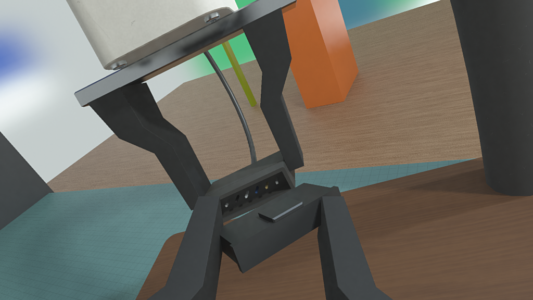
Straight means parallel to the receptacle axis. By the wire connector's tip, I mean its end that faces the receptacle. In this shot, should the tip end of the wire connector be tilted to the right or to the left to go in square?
It should be tilted to the right.
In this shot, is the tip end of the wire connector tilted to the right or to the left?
It's tilted to the left.
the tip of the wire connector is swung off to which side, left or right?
left
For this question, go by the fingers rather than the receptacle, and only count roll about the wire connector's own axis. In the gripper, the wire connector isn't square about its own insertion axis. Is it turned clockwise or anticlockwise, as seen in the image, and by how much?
anticlockwise, 21°
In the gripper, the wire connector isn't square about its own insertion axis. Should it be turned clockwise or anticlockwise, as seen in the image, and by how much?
clockwise, 21°
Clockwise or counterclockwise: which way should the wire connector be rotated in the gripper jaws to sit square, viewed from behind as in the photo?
Clockwise
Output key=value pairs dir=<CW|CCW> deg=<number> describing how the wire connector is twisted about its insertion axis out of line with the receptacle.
dir=CW deg=9
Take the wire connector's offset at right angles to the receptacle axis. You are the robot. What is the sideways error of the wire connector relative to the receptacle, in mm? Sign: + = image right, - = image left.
+7.6 mm
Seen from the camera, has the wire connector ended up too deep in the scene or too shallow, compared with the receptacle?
Too shallow
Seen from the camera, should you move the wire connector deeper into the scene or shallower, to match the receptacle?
Deeper
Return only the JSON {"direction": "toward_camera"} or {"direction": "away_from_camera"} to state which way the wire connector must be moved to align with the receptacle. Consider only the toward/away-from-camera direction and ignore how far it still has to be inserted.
{"direction": "away_from_camera"}
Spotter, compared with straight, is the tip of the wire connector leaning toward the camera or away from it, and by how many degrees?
Away from the camera, 23°
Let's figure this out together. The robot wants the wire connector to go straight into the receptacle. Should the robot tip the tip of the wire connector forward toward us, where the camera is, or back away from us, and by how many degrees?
Forward toward us, 23 degrees.
